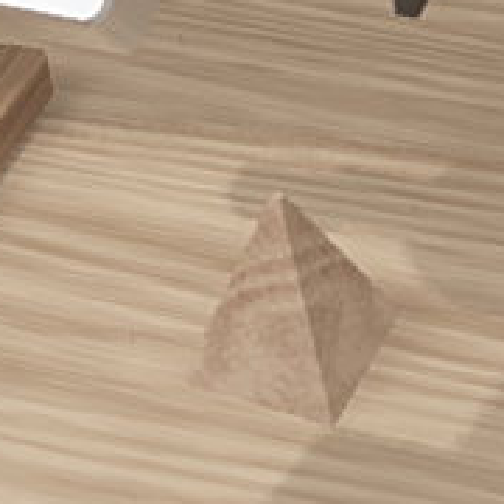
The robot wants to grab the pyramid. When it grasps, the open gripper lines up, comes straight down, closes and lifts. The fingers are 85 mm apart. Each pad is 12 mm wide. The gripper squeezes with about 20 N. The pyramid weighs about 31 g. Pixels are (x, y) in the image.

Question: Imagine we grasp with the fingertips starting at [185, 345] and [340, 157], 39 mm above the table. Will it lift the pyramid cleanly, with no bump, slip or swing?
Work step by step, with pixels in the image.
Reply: Way in: clear.
The fingers overlap it by 21 mm from their tips.
Width at the pads: 19 mm
Once gripped, the pads press on it about 20° from head-on.
Weight: about 31 g
Center of mass: [288, 307], 4 mm horizontally from the middle of where it's gripped
The pads can hold that.
Answer: Yes.
